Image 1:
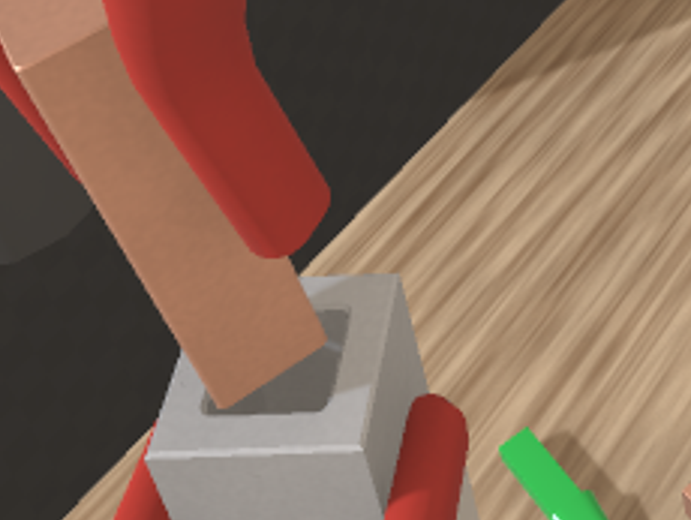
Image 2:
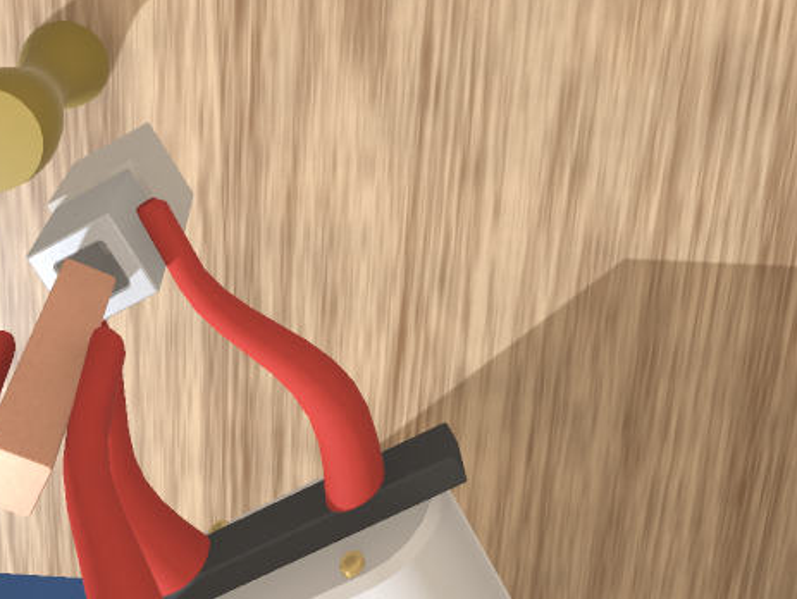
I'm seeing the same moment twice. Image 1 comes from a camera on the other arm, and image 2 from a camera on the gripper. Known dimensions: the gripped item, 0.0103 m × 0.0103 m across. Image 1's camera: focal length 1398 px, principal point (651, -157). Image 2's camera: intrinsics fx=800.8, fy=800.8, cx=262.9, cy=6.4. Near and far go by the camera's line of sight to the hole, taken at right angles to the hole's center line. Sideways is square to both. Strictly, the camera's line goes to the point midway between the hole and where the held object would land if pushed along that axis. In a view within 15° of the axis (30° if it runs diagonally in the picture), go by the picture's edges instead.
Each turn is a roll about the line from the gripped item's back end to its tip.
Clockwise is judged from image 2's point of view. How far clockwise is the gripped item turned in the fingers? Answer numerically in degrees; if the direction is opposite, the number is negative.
27.6
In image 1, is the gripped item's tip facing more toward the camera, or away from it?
away
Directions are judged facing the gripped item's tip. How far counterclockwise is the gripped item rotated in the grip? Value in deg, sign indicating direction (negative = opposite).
27.6
